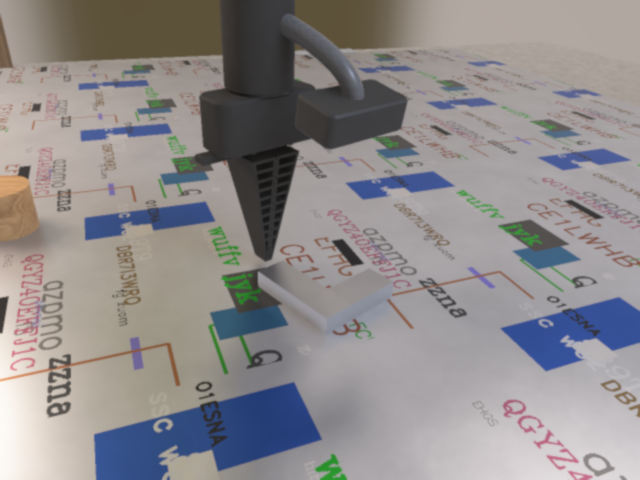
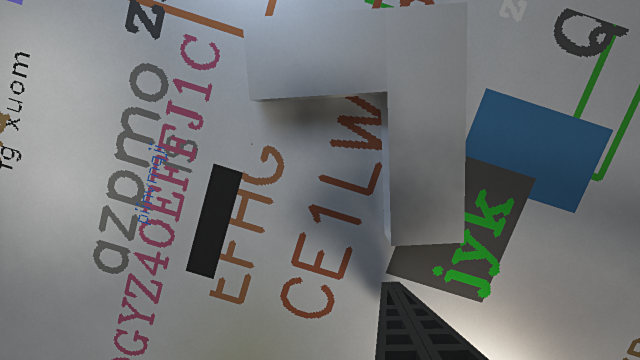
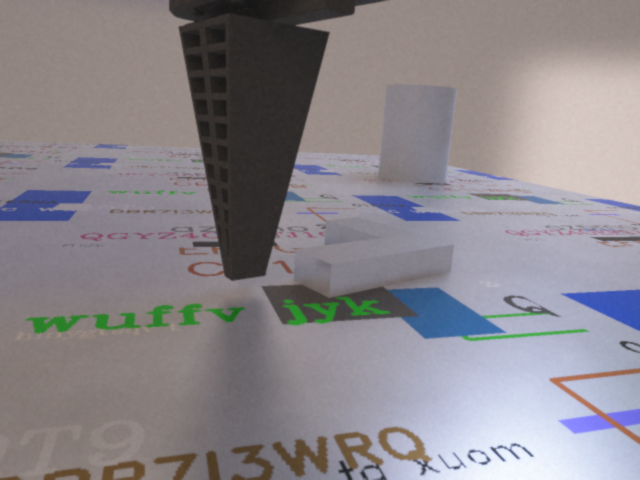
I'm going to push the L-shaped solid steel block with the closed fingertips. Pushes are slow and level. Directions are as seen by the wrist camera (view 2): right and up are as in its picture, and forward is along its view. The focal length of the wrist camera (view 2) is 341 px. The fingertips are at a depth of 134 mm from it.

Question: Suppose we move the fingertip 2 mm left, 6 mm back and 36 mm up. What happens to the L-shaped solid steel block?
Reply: It slides along with almost no turn.

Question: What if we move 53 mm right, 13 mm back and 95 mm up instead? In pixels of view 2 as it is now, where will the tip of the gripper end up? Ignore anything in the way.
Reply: [547, 43]
